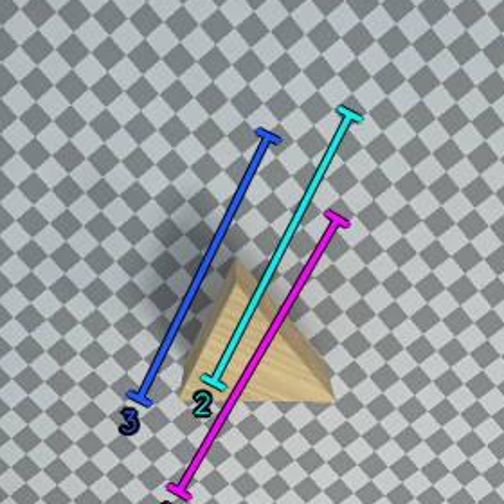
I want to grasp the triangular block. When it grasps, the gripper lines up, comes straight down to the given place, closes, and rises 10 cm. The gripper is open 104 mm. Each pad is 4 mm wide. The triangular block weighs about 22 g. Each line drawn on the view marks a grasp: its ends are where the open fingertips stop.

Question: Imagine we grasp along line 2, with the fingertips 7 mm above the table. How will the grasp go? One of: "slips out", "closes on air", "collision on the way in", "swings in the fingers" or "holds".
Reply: holds
